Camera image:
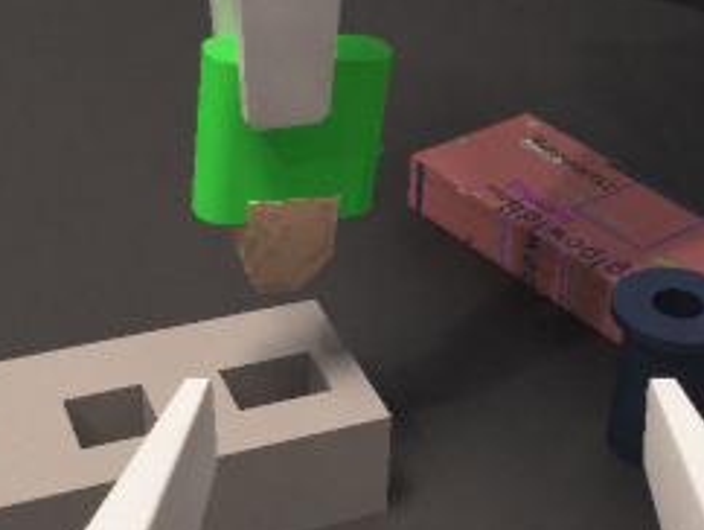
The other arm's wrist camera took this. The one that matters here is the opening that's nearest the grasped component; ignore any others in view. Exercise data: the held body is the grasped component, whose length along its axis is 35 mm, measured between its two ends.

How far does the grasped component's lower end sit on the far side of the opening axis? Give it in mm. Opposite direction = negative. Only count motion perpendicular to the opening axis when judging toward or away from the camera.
-0.6

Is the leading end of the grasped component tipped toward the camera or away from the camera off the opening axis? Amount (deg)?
1.9 degrees toward

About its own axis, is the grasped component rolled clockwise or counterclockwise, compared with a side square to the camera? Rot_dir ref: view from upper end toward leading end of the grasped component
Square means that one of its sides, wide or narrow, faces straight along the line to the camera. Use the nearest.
counterclockwise

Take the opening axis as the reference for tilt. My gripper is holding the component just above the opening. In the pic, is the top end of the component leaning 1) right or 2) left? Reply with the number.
1

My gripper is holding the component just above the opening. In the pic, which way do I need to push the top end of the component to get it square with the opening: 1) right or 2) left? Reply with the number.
2
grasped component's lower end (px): (274, 284)
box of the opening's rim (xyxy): [217, 351, 332, 411]
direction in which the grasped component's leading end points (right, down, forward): [-0.15, 0.80, 0.58]
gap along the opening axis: 17.2 mm
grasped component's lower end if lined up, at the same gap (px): (273, 282)
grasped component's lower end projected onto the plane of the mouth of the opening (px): (276, 382)
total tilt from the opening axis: 5.9 degrees
